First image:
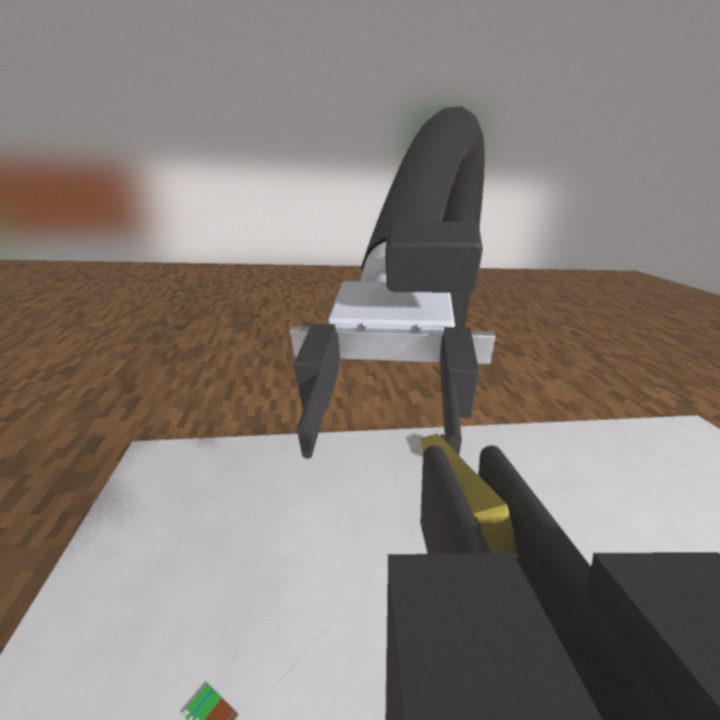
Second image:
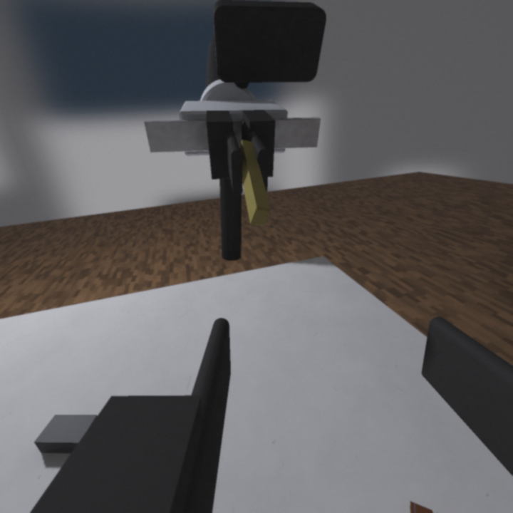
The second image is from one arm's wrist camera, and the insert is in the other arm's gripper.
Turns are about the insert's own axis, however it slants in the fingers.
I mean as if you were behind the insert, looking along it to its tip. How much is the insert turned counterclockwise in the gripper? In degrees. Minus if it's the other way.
15.3
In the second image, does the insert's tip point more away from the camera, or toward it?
toward
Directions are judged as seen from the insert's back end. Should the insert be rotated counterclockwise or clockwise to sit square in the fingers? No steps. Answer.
clockwise
